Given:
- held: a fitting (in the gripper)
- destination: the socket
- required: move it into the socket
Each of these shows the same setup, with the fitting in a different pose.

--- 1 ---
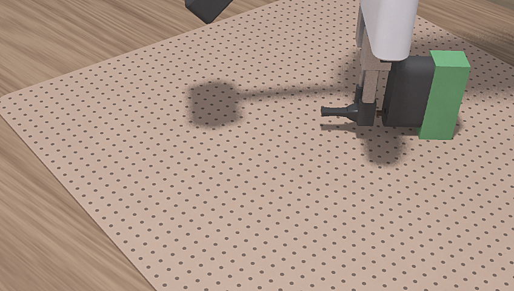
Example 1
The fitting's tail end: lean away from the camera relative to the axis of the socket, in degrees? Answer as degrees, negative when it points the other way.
-2
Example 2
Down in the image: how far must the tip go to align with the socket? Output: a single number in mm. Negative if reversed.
-2
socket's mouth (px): (385, 111)
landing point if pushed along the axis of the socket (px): (384, 113)
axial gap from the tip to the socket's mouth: 3 mm

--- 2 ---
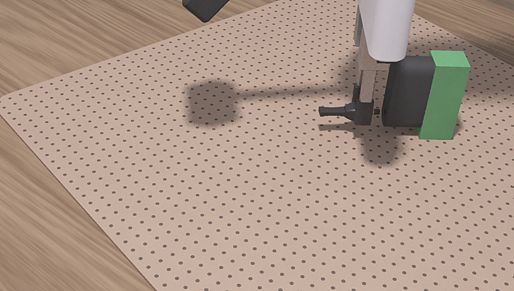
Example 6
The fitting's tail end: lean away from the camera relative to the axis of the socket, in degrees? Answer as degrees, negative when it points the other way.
-5
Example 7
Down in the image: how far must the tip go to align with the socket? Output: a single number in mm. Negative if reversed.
0
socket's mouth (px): (385, 111)
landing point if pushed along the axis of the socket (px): (384, 111)
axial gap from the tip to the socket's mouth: 5 mm

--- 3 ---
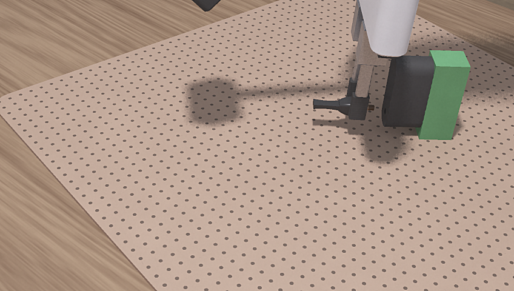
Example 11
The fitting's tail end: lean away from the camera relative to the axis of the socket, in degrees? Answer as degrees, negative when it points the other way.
0
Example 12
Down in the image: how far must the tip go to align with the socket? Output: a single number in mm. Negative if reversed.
3
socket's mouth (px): (385, 111)
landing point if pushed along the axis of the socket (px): (384, 107)
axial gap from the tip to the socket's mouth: 10 mm

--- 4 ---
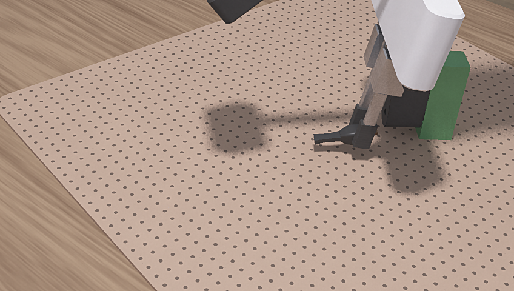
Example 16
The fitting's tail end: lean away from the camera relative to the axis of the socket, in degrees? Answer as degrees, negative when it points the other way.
7
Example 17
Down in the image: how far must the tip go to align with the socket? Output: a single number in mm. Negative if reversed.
-17
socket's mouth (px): (385, 111)
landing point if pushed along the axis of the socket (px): (391, 132)
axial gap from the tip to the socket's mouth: 12 mm

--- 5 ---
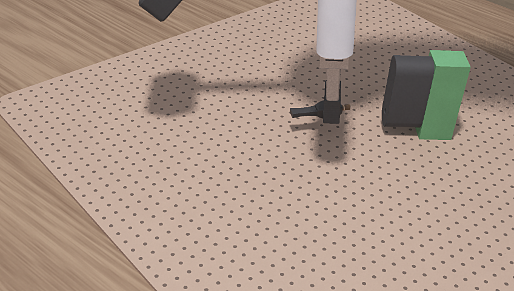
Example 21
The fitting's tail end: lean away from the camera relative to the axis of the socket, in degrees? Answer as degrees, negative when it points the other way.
-10
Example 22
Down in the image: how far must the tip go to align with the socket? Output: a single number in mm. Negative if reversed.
3
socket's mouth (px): (385, 111)
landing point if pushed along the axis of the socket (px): (383, 107)
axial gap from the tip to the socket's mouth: 30 mm

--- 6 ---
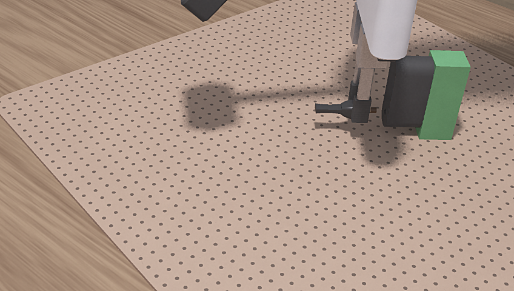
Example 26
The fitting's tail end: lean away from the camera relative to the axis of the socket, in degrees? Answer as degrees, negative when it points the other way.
0
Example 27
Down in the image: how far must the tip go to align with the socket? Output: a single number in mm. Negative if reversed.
1
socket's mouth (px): (385, 111)
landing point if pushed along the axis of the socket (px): (385, 110)
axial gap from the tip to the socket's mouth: 8 mm
